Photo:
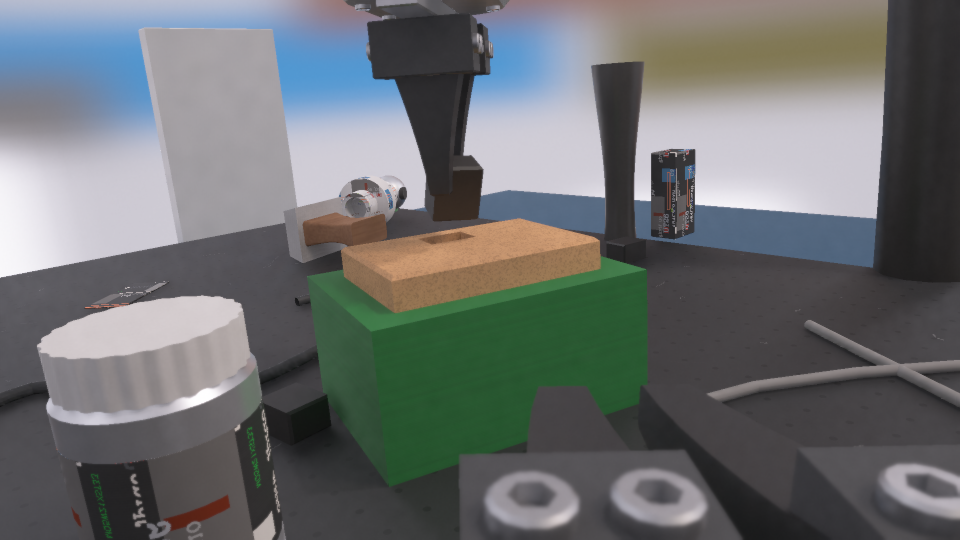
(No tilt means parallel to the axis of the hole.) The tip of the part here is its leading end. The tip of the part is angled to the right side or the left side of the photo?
It is angled to the left side.
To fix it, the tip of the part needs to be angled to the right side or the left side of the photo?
It needs to be angled to the right side.
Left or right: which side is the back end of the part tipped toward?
Right
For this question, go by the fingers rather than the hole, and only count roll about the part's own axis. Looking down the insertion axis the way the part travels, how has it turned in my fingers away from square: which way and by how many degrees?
Counterclockwise, 26 degrees
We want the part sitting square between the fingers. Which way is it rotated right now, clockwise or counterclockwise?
Right now it's rotated counterclockwise, by 26°.
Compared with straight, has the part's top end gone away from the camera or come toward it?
Toward
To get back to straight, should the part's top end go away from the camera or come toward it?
Away
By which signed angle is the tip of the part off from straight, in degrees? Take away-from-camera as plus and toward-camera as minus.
+16°
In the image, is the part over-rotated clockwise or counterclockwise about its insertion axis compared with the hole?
clockwise
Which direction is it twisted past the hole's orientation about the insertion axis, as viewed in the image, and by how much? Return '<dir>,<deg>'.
clockwise,9
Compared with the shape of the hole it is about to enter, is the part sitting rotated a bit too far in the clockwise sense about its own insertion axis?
Yes
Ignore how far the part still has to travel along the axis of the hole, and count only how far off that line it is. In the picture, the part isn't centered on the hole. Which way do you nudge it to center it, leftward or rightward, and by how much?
Leftward, 2 mm
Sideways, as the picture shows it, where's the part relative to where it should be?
Too far right
